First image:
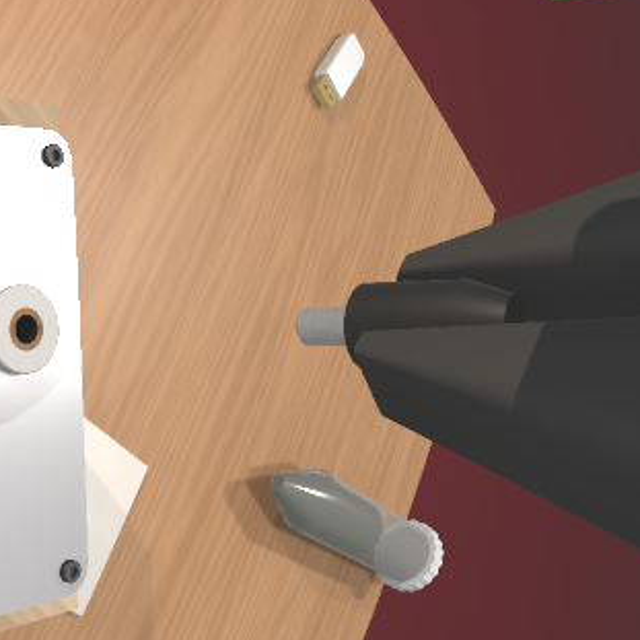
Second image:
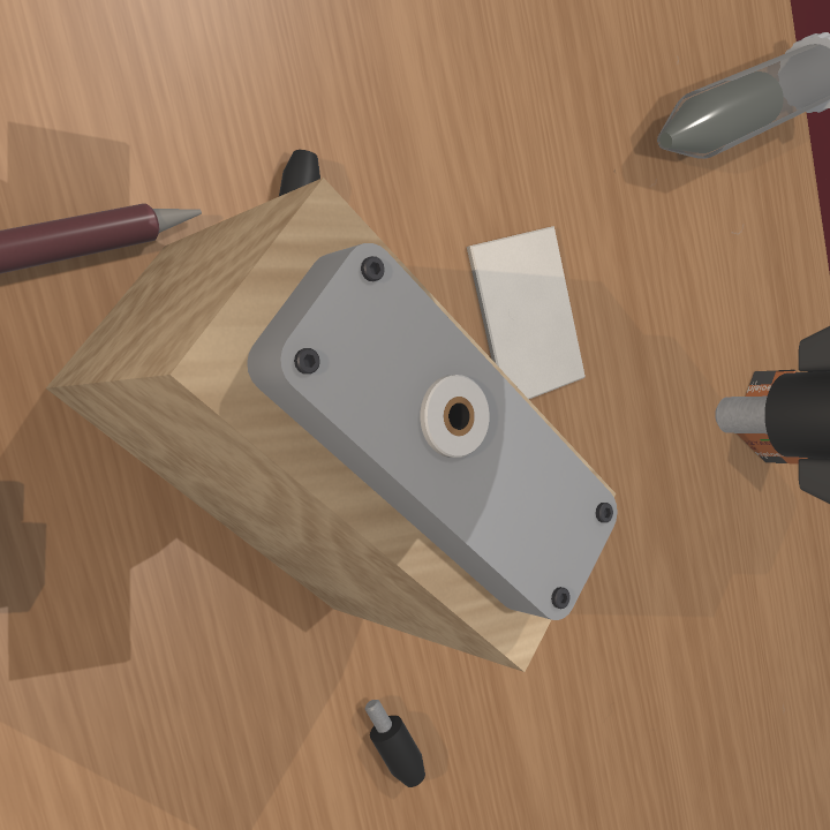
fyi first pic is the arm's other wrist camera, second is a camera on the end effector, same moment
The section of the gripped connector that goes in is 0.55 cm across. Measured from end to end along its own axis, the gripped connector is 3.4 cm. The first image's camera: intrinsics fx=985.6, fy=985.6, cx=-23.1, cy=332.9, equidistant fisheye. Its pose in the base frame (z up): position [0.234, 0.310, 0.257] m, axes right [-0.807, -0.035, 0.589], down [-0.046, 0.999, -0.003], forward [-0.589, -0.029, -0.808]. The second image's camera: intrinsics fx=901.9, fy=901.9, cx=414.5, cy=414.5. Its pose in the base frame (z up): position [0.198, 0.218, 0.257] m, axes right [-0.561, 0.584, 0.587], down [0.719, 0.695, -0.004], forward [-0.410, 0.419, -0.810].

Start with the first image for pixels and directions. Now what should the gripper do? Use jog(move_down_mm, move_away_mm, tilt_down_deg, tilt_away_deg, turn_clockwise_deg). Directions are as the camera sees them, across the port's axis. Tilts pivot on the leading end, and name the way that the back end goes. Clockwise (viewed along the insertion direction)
jog(0.0, 0.0, 0, 0, 0)
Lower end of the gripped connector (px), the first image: [303, 326]
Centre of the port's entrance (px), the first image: [26, 329]
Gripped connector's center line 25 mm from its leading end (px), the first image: [454, 325]
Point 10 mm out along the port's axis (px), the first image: [60, 328]
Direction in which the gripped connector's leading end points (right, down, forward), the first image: [-0.59, 0.00, 0.81]
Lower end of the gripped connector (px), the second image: [722, 414]
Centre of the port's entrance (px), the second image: [459, 416]
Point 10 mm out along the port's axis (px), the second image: [490, 416]
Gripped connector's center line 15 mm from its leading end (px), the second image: [815, 414]
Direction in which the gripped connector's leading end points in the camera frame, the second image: [-0.59, 0.00, 0.81]
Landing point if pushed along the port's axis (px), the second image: [459, 416]
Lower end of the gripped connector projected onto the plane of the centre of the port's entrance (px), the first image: [26, 329]
